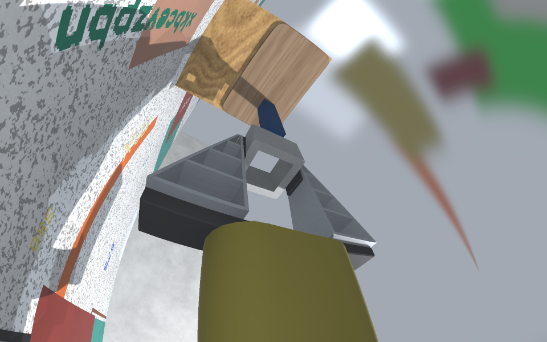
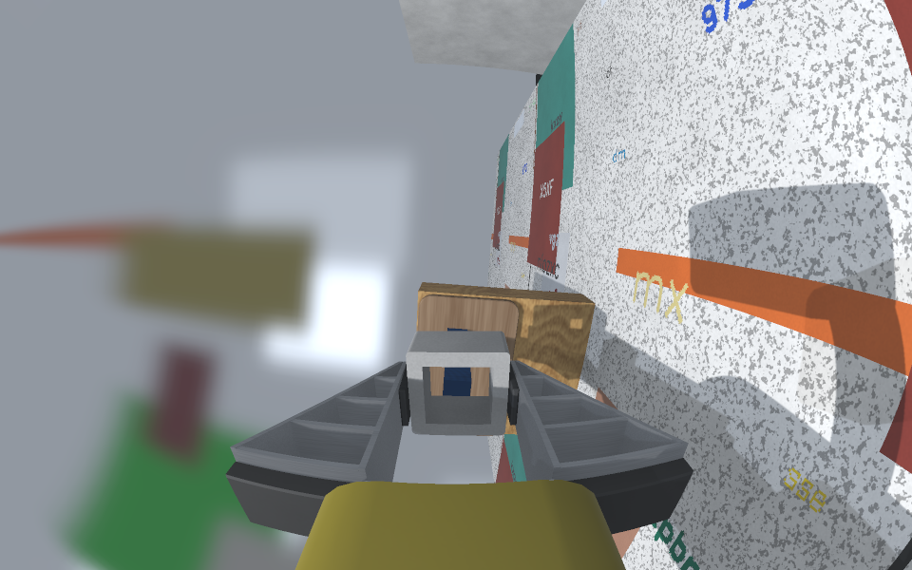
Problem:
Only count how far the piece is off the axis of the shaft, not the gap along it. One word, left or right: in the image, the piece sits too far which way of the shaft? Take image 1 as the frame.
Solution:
left
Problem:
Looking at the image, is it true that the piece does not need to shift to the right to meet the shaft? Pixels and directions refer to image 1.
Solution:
No
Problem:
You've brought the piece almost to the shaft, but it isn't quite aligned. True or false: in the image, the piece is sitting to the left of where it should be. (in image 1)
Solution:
True
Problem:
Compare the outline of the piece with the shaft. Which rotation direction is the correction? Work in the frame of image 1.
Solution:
Clockwise
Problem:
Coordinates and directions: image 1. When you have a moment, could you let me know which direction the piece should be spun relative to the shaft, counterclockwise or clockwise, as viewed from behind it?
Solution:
Clockwise
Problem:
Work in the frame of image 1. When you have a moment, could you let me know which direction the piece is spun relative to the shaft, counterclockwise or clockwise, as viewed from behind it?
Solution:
Counterclockwise
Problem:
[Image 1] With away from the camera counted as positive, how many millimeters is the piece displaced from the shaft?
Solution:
9 mm
